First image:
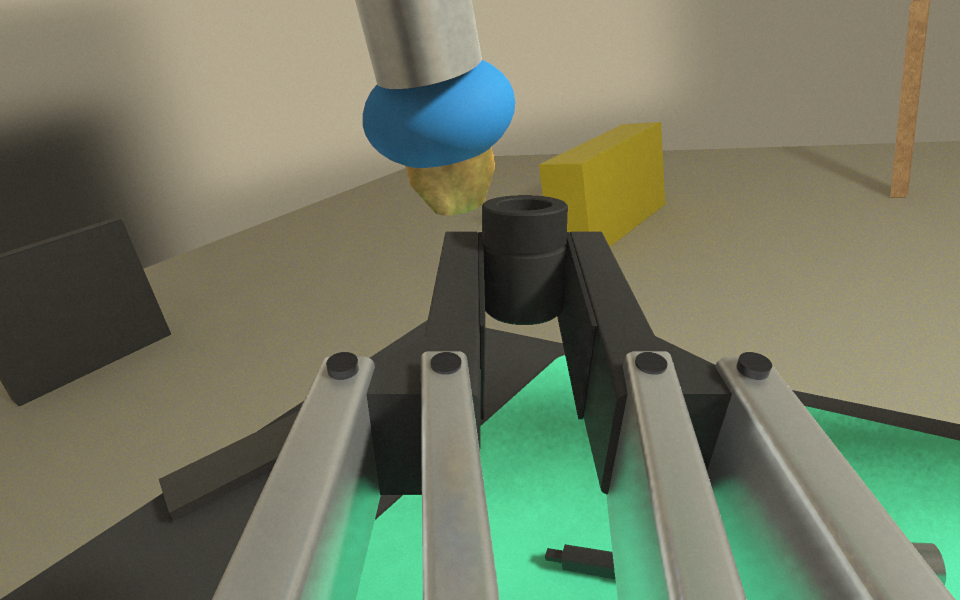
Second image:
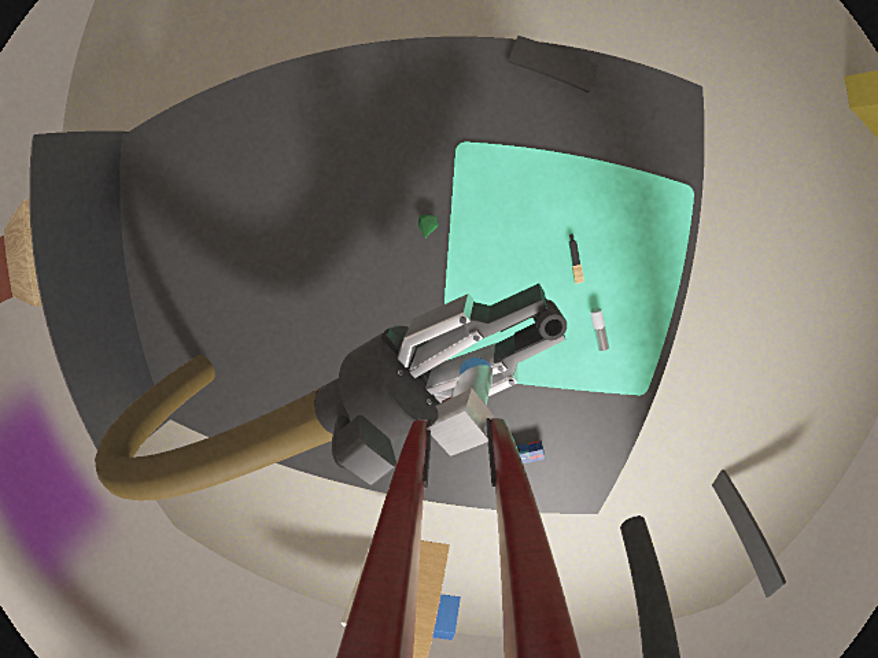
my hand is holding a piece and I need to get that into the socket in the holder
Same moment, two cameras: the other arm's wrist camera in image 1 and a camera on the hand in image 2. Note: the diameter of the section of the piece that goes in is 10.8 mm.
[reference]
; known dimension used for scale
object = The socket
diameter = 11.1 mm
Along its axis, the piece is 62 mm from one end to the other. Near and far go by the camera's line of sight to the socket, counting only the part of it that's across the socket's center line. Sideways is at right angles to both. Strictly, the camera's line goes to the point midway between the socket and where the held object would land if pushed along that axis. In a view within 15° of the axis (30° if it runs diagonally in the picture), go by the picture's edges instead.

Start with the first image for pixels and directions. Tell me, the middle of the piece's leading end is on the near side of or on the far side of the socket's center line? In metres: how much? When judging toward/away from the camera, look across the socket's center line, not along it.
Near side, 0.0467 m
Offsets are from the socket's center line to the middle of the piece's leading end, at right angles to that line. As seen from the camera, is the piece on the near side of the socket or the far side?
near
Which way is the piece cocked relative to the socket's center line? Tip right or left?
Right
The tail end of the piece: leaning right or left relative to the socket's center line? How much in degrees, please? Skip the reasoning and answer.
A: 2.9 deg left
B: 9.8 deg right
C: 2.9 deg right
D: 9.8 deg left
D
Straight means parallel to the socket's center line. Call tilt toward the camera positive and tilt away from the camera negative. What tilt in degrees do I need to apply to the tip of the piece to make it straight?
+8.2°
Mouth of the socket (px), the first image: (524, 203)
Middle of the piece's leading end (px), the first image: (459, 204)
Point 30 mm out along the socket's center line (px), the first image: (527, 46)
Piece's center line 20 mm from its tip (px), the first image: (422, 37)
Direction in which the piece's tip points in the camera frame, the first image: [0.19, 0.85, 0.48]
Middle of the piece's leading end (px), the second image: (479, 362)
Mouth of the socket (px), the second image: (553, 327)
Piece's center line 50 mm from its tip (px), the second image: (462, 416)
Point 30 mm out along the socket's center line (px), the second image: (568, 354)
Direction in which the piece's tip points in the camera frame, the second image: [0.25, -0.39, 0.89]
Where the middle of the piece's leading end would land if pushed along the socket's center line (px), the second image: (478, 352)
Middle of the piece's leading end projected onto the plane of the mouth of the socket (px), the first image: (461, 282)
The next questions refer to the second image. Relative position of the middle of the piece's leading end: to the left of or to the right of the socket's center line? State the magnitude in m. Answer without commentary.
Left, 0.0478 m
